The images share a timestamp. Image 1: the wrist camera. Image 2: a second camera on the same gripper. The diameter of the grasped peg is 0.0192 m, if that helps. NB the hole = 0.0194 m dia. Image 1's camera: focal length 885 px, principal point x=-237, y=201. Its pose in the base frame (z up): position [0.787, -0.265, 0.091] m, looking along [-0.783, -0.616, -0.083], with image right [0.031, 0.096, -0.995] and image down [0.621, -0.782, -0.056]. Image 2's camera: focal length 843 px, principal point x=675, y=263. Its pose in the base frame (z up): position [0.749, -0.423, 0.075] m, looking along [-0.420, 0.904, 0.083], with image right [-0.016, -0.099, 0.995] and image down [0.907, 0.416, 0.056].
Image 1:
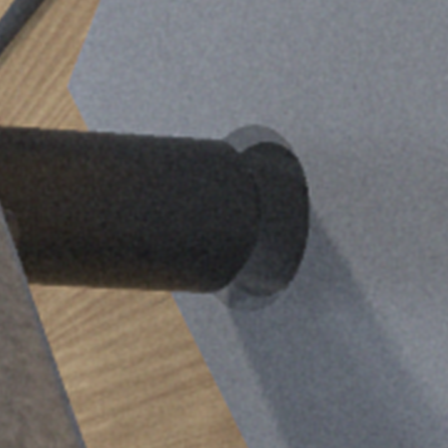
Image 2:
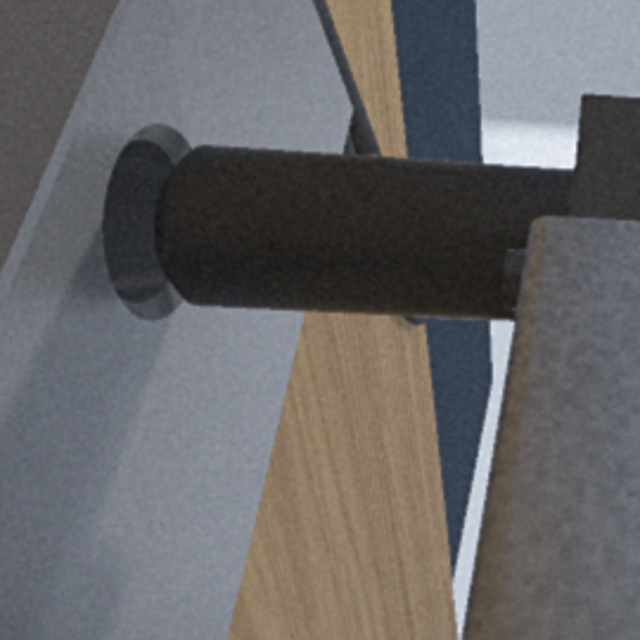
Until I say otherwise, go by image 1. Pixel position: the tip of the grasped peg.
x=221, y=217

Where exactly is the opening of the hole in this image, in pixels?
x=244, y=218

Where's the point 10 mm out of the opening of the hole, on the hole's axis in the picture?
x=167, y=213

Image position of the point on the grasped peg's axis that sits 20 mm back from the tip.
x=65, y=208

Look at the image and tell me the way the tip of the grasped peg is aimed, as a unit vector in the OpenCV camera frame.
[0.99, 0.06, 0.08]

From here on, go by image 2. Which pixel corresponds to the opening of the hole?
x=160, y=222

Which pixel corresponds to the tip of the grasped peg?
x=188, y=224

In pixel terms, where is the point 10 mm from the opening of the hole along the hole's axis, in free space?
x=248, y=227

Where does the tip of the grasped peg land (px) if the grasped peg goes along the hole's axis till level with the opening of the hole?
x=160, y=223

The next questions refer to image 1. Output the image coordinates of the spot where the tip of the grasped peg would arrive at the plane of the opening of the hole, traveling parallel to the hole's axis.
x=245, y=218

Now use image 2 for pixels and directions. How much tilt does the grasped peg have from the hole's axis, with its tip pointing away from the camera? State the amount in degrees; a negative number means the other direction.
0
